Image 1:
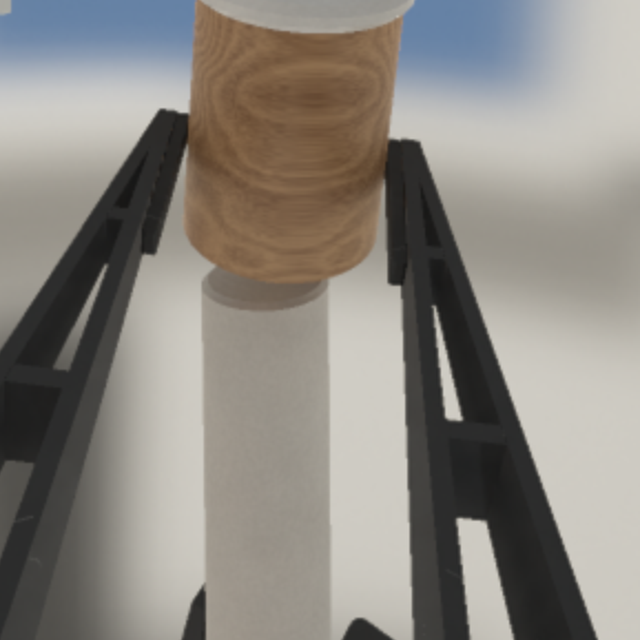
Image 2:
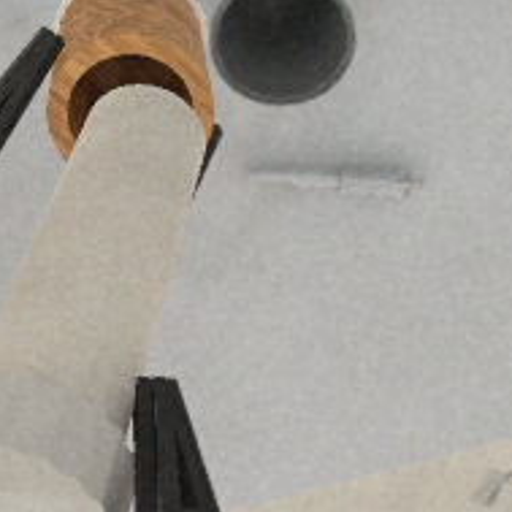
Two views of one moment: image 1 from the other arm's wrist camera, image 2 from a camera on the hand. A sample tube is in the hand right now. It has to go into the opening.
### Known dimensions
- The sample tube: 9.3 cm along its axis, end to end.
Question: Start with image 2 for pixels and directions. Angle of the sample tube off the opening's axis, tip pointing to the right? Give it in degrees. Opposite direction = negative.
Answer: 12
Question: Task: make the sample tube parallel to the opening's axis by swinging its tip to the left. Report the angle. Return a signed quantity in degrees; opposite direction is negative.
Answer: 12
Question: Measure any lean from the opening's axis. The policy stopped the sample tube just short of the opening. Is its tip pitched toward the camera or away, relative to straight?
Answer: Its tip is pitched toward the camera.
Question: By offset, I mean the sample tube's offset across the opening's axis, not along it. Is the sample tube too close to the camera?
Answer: Yes.
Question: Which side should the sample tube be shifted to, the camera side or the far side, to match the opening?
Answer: The far side, 1.2 mm.
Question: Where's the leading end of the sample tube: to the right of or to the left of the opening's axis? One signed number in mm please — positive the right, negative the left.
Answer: 3.0
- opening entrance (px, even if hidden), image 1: [280, 221]
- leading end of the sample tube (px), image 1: [265, 276]
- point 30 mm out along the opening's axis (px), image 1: [267, 365]
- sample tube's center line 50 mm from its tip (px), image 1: [267, 545]
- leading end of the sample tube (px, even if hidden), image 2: [146, 135]
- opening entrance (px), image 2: [130, 113]
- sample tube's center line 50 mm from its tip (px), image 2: [84, 304]
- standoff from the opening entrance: 13.3 mm
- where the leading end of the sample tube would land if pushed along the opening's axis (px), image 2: [145, 107]
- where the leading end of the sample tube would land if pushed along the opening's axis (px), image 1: [270, 211]
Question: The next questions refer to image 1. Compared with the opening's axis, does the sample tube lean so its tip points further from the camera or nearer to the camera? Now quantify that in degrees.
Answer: further, 13°
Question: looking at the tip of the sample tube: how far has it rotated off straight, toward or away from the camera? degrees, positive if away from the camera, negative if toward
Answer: +13°
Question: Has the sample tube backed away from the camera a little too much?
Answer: Yes
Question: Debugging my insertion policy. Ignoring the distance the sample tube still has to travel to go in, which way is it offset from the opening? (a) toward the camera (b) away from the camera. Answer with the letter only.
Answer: b
